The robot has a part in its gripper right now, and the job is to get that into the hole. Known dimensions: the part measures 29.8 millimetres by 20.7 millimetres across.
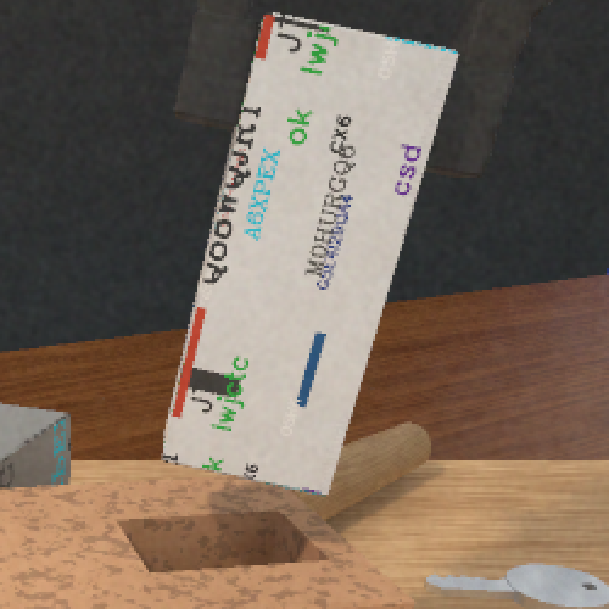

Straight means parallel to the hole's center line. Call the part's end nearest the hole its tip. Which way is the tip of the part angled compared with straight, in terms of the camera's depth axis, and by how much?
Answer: Toward the camera, 4°
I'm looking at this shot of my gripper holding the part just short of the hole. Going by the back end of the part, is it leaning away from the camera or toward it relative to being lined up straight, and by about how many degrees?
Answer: Away from the camera, 4°
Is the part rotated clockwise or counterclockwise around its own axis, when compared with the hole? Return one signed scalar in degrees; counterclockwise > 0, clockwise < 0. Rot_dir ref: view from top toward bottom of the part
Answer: -18
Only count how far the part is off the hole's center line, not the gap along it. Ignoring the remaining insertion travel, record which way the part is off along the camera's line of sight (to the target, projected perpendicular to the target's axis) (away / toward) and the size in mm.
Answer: Away, 5.1 mm
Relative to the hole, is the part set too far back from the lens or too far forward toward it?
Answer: Too far back from the lens, 5.1 mm.
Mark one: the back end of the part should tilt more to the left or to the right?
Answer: left
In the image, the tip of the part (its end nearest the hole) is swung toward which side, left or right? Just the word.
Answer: left
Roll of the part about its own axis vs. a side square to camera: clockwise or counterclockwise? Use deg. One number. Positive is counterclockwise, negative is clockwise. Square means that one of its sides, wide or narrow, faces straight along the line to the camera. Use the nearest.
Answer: 6
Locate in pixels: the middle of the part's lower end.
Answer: x=241, y=464
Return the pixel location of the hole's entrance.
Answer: x=219, y=539
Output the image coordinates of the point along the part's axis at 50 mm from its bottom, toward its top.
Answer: x=314, y=183
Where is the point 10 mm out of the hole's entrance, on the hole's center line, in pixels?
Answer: x=223, y=489
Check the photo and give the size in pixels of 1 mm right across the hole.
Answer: 5.4
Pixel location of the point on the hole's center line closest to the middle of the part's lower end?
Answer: x=224, y=472
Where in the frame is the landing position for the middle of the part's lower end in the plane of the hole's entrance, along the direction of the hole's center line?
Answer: x=235, y=530
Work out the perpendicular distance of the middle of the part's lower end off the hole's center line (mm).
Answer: 5.9 mm
